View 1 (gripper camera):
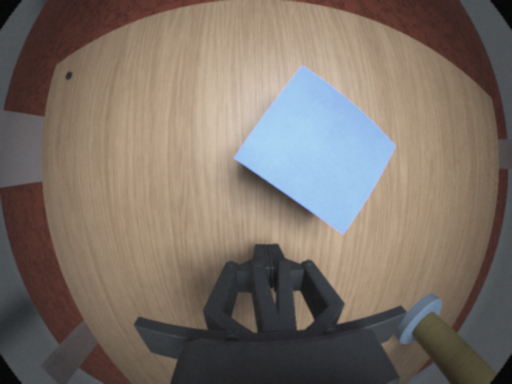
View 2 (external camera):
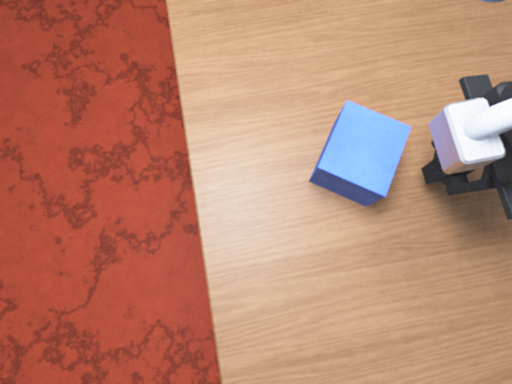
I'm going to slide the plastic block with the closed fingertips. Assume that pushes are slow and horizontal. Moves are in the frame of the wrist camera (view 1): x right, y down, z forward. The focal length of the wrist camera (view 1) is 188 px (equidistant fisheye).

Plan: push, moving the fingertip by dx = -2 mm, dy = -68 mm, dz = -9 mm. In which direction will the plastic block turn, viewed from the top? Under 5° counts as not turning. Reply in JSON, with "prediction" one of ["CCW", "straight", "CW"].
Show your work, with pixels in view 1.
The push goes from [266, 253] to [264, 158].
In view 1, it goes mostly up.
The center of mass is at [313, 151]. Projected to the push's height, it's at [308, 153].
The push's line passes left of the center of mass.
Pushing up, left of the center of mass, turns it clockwise.
Answer: {"prediction": "CW"}

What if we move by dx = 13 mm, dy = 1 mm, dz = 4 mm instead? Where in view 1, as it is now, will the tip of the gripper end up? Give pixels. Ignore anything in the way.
[283, 253]

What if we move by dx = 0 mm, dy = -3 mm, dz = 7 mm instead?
[266, 247]

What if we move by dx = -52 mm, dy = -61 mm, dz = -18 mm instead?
[187, 167]

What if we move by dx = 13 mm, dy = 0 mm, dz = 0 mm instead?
[284, 253]
